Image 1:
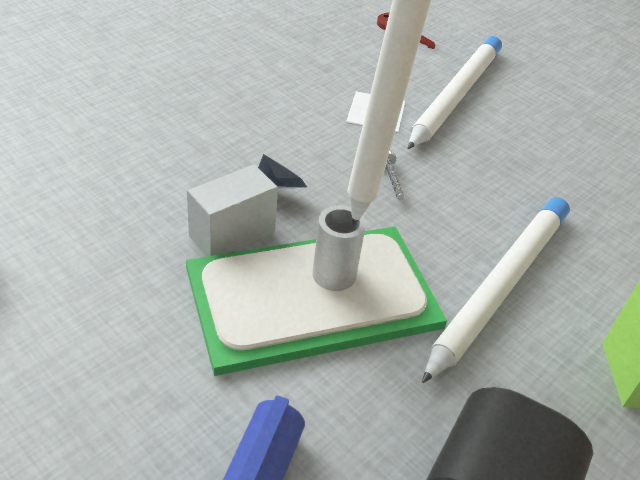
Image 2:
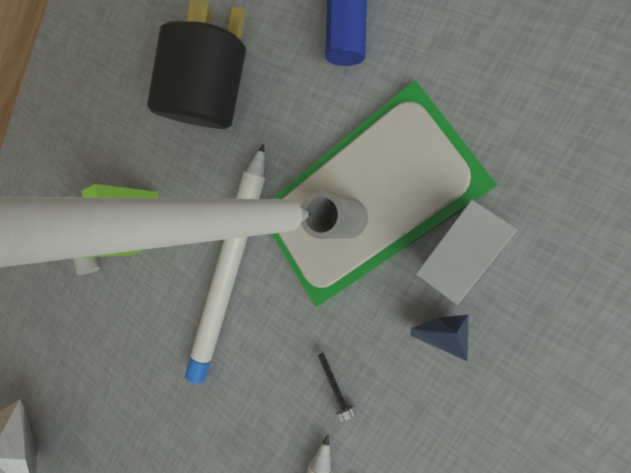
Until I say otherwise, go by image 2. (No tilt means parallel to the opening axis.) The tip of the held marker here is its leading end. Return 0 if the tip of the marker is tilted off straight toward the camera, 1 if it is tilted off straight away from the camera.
0
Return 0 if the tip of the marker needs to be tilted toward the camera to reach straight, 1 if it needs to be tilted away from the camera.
1
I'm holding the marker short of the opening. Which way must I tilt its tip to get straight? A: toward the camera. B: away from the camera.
B
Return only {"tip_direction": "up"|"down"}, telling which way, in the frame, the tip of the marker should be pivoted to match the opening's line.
{"tip_direction": "down"}
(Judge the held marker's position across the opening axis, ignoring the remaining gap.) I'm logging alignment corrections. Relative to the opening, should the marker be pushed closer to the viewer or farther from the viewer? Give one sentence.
It should be pushed closer to the viewer.
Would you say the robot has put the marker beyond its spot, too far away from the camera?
Yes
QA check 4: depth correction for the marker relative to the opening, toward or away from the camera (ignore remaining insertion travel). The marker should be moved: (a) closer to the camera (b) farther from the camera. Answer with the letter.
a
